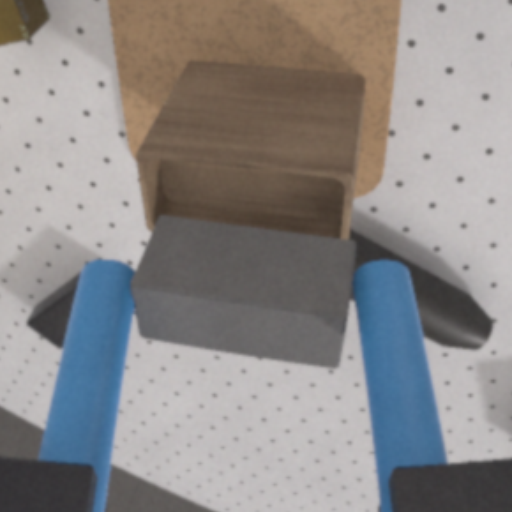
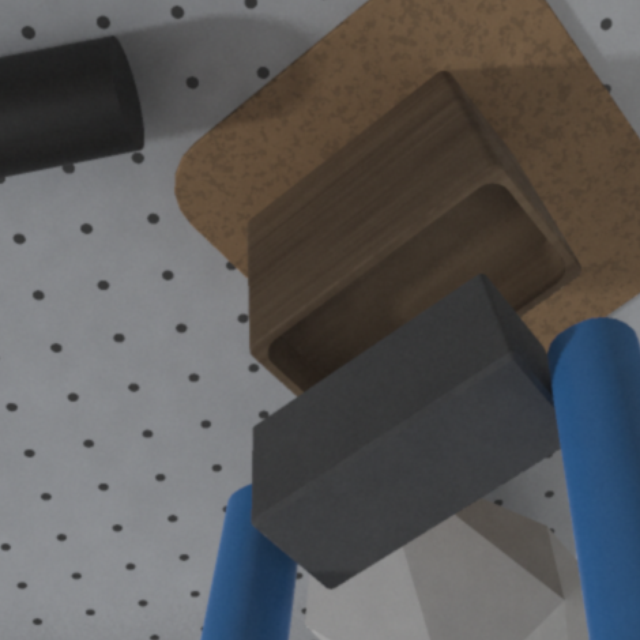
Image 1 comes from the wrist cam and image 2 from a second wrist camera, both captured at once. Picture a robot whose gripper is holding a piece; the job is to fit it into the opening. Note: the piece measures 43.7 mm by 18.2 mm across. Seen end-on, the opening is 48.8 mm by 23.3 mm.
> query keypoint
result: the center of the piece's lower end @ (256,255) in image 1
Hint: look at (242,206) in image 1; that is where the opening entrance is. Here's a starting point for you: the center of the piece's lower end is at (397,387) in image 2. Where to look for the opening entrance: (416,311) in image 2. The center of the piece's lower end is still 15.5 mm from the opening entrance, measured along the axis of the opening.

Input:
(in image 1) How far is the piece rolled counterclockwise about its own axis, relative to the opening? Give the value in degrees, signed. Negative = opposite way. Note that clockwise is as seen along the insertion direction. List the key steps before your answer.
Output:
Across its leading end, its midline runs from (165,242) to (349,267)
Matched to the opening, that would run from (165,243) to (349,265)
So it's rolled about 1° clockwise
Answer: -1

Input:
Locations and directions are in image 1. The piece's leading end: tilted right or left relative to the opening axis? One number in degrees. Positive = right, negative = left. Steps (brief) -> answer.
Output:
Leading end at (256,255)
20 mm back along its center line: (238,323)
If it were straight, that would be at (236,322)
The difference has a component of 1.6 px right
At about 4.9 px/mm, that's 1.6 / 4.9 = 0.3 mm
Its back end leans asin(0.3 / 20) = 1° that way, so its leading end points left
Answer: -1

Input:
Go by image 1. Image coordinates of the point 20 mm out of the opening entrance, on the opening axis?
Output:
(223,263)

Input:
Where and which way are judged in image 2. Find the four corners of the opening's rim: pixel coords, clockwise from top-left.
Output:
(258,351), (496,174), (573,271), (346,431)

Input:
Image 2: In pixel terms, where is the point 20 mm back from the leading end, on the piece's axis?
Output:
(414,473)

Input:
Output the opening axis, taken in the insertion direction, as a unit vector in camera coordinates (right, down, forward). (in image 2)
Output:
[-0.14, -0.51, 0.85]

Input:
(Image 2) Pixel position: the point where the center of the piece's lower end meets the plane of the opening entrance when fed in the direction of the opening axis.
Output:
(384,332)

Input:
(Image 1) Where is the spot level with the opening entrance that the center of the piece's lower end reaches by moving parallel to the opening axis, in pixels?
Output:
(268,210)

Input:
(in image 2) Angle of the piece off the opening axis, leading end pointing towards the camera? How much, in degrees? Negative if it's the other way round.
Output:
-1
